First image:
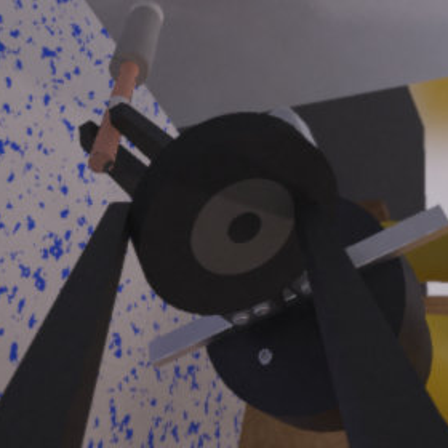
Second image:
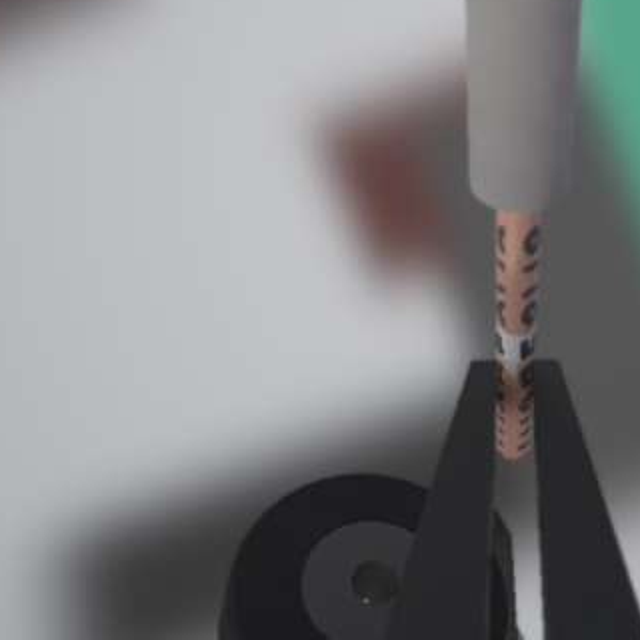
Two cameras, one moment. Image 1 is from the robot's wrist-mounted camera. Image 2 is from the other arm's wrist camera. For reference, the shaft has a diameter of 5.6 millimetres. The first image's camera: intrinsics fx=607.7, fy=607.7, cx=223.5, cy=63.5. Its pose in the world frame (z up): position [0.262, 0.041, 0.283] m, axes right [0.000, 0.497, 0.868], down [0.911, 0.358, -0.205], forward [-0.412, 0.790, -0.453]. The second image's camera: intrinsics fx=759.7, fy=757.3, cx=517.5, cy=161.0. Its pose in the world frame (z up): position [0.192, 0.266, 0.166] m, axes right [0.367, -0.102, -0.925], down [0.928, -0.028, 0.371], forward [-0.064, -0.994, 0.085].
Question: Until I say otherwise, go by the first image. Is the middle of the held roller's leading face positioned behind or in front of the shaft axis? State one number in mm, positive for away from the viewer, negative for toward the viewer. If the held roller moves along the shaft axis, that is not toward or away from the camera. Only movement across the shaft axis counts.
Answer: 1.2
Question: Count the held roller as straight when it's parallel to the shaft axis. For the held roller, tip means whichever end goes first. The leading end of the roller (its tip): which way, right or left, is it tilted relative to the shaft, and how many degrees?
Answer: Left, 20°
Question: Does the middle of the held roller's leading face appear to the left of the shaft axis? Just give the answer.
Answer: No
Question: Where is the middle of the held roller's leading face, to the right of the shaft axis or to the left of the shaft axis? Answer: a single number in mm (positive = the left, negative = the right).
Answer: -27.7
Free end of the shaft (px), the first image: (100, 162)
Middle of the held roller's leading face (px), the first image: (227, 202)
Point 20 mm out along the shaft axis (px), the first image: (83, 218)
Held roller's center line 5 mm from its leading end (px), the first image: (236, 215)
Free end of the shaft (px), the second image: (513, 444)
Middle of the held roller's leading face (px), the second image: (375, 582)
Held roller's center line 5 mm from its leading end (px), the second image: (368, 603)
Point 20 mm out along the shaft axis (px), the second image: (512, 511)
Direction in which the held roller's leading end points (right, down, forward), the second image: [0.30, -0.88, -0.37]
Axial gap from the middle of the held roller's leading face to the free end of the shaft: 8.0 mm
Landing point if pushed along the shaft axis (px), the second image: (370, 554)
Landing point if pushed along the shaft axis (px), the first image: (225, 181)
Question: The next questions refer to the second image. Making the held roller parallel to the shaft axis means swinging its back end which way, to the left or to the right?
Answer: Right
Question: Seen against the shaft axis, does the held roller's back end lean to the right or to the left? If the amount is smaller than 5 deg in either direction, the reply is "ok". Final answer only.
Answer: Left
